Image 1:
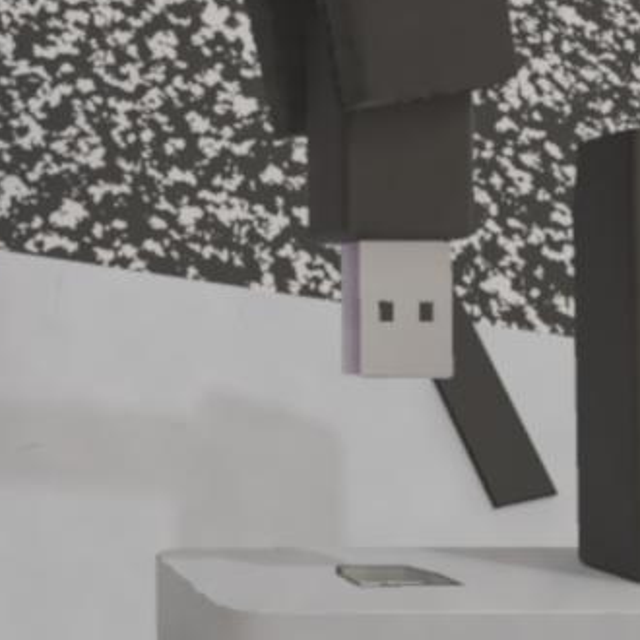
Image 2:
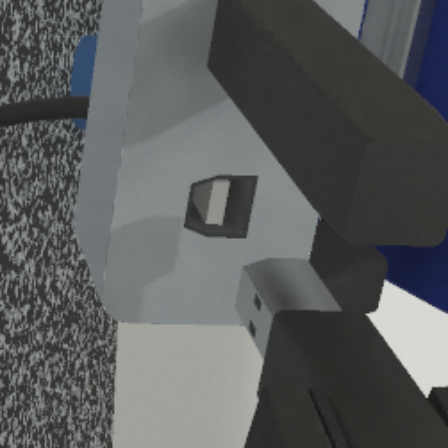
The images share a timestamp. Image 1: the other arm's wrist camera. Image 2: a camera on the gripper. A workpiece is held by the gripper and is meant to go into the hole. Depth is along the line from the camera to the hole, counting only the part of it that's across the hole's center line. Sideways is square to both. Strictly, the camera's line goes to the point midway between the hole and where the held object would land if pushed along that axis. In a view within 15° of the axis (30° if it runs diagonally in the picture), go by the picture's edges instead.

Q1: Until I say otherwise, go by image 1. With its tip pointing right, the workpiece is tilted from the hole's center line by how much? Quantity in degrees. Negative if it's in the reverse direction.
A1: -0.1
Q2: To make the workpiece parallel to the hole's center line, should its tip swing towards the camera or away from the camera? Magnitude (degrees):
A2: 0.0°
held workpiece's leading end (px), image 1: (389,376)
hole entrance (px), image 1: (390,575)
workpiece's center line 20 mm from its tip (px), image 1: (387,152)
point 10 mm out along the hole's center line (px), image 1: (389,461)
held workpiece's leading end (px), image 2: (268,286)
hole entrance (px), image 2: (219,206)
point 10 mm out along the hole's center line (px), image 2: (246,249)
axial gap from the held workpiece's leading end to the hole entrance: 18 mm
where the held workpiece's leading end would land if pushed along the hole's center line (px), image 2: (219,206)
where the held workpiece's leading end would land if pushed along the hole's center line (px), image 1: (391,575)
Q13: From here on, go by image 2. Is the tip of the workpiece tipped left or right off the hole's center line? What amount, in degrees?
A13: left, 0.1°
